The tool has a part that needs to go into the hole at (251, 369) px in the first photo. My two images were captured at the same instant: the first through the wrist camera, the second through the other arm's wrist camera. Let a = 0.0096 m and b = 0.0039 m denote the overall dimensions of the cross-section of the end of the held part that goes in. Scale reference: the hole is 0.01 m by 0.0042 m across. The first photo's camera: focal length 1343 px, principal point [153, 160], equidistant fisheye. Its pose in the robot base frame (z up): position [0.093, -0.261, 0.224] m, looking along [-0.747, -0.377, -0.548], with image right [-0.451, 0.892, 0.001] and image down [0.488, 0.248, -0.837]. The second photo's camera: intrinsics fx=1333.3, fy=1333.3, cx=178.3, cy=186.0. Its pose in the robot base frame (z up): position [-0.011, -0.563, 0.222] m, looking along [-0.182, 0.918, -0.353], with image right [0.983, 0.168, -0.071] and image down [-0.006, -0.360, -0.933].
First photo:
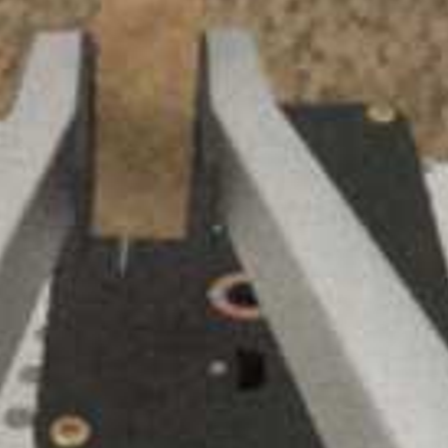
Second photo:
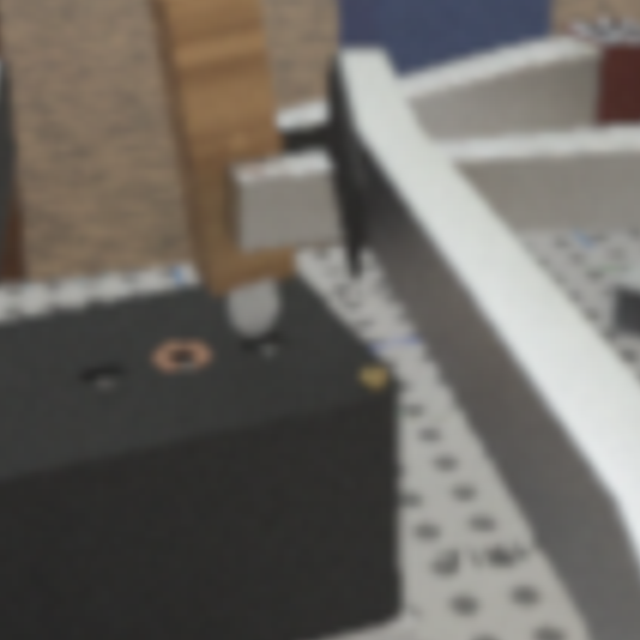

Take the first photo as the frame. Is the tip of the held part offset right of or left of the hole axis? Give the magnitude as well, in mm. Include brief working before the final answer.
Tip at [133, 279], hole at [251, 369]
Gap along the axis ≈ 11.4 mm
Pushed straight in, it lands at [134, 338]
Its miss has a component of 117.7 px left
Scale that way ≈ 6.72 px/mm
Offset = 117.7 / 6.72 = 17.5 mm
So: left, 17.5 mm
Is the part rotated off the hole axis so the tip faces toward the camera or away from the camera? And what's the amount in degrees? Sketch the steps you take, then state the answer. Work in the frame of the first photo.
If it were straight, the part would be seen about 52° from end-on
It's seen about 56° from end-on
Its top leans 56 - 52 = 4° away from the camera, so its tip points toward the camera
So: toward, 4 degrees
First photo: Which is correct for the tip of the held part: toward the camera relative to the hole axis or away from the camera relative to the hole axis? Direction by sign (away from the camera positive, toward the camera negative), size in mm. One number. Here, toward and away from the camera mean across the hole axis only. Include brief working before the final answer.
The first photo: tip at [133, 279], hole at [251, 369]
The second photo: tip at [255, 332], hole at [260, 340]
Let g be the gap along the axis, d the offset away from the first photo's camera, and s the offset to the right in the first photo
s ≈ -17.5 mm
In the first photo it looks 12.0 mm out along the axis: 0.74 g + 0.67 d + 0.04 s = 12.0
In the second photo it looks -1.0 mm across the axis (right is positive): -0.96 d - 0.29 s = -1.0
Solving: g = 11.4 mm, d = 6.3 mm
So: 6.3
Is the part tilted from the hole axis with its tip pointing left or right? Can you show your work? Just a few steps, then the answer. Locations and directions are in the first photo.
Tip at [133, 279]
30 mm back along its center line: [144, 94]
If it were straight, that would be at [132, 102]
The difference has a component of 11.6 px right
At about 7.46 px/mm, that's 11.6 / 7.46 = 1.6 mm
Its top leans asin(1.6 / 30) = 3° that way, so its tip points left
So: left
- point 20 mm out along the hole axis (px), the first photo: [257, 262]
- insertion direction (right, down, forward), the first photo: [0.00, 0.84, 0.55]
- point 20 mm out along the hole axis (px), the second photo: [256, 253]
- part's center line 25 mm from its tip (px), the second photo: [236, 213]
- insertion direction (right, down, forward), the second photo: [0.07, 0.93, 0.35]
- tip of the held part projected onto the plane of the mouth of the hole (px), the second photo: [258, 384]
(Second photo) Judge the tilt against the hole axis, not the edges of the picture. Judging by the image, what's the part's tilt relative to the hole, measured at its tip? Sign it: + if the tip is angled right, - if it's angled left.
5°
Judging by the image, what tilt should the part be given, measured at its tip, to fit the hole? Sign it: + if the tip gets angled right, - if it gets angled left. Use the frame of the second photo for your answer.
-5°
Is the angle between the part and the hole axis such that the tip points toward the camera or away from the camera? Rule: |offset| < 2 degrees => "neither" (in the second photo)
neither
